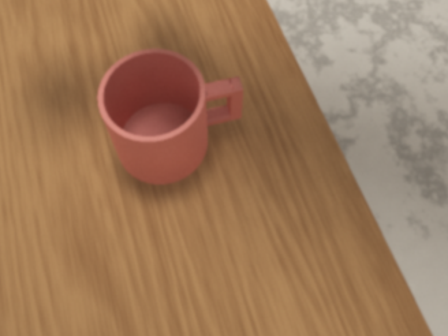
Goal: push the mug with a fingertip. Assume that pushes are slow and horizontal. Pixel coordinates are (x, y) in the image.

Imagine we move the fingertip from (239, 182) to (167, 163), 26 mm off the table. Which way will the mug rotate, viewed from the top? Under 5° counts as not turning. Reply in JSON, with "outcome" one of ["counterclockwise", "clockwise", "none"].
{"outcome": "clockwise"}
